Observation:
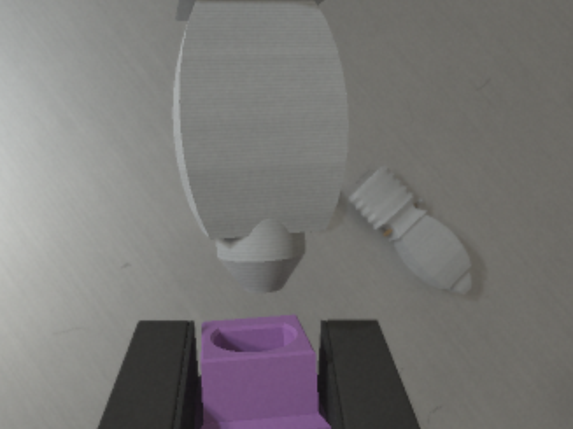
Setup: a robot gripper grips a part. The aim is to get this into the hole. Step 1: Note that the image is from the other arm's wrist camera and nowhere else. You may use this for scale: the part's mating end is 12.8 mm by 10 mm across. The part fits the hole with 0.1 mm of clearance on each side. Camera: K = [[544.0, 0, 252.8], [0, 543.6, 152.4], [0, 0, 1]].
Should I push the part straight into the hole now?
Not yet. Swing the part's rear end 3° toward the viewer, pivoting on its tip. Twist it 7° clockwise, as seen from its rear end. Shift the part 1.8 mm to the left and 9.2 mm away from the viewer. Then guide it straight in.
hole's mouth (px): (253, 334)
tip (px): (263, 288)
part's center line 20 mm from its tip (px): (255, 150)
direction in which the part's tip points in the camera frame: [0.05, 1.00, -0.02]
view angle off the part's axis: 77°
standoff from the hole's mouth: 10.1 mm
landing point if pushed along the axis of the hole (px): (266, 357)
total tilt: 3°
